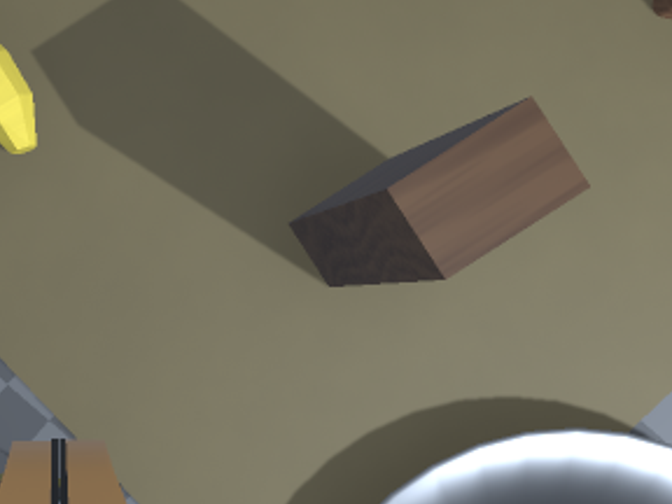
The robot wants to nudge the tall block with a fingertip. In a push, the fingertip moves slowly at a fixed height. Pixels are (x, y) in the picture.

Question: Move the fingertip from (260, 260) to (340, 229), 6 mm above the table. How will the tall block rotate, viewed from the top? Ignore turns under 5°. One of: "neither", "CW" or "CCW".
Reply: neither
